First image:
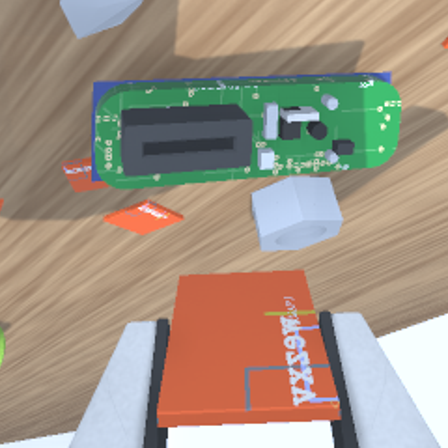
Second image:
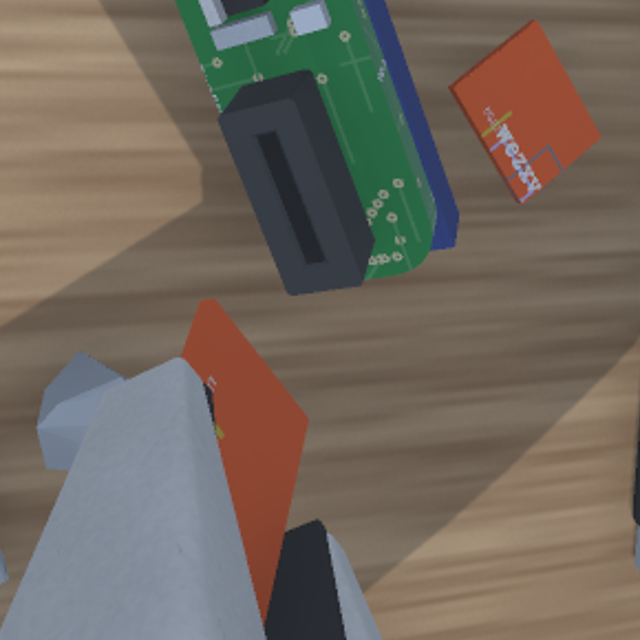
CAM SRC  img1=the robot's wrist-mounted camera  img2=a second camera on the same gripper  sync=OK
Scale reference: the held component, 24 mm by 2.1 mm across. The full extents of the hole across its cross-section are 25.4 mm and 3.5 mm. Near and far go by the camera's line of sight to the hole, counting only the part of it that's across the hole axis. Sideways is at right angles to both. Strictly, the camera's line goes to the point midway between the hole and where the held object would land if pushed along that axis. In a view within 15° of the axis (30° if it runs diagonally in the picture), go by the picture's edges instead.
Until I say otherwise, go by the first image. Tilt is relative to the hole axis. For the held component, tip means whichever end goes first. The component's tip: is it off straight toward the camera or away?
Away, by 12°.
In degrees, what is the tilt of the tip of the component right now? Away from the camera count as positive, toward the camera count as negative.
+12°
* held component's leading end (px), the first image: (241, 277)
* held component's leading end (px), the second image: (257, 360)
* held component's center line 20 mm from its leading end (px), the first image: (245, 351)
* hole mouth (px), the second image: (290, 201)
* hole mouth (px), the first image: (190, 147)
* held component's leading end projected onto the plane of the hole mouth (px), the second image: (328, 189)
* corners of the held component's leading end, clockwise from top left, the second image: (200, 298), (215, 296), (309, 417), (295, 418)
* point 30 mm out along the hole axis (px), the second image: (242, 301)
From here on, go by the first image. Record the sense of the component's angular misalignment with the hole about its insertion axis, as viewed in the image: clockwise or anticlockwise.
anticlockwise
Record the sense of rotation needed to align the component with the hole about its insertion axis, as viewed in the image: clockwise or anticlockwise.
clockwise
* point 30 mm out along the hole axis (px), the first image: (218, 201)
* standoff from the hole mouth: 45.8 mm
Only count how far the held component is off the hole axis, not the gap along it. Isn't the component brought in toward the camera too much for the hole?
No
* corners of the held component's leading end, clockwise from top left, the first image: (179, 274), (303, 269), (304, 279), (180, 285)
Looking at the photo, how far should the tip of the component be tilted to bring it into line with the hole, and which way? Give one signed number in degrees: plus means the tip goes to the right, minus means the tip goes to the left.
-12°
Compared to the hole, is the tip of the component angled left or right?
Right.
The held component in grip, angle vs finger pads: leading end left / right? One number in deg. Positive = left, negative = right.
0
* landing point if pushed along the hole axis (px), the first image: (192, 171)
